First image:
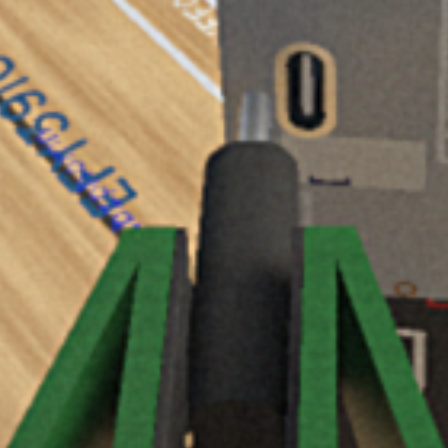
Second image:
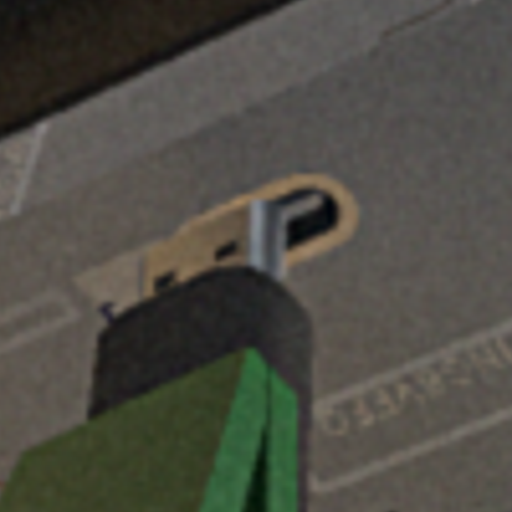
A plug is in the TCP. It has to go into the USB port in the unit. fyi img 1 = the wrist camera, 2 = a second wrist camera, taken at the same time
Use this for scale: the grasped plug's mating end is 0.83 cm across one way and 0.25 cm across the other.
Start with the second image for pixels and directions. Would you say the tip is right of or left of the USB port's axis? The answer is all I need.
left
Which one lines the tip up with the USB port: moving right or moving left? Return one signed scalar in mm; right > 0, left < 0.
+2.5
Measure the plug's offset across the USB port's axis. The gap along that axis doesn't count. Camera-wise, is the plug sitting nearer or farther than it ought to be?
nearer
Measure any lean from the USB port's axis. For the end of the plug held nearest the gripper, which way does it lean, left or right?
right
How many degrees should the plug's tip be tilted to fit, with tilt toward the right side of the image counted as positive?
6°
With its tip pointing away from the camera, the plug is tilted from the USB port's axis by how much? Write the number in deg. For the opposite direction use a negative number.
-2
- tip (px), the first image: x=256, y=127
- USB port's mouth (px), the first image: x=305, y=91
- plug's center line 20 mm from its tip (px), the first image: x=244, y=314
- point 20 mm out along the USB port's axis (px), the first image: x=275, y=276
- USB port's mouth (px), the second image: x=264, y=231
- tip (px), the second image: x=213, y=237
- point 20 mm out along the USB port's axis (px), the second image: x=209, y=497
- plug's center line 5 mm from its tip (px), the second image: x=207, y=304
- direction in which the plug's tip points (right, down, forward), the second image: [0.00, -0.54, 0.84]
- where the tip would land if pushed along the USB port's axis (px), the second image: x=225, y=184
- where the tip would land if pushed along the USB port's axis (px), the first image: x=263, y=89
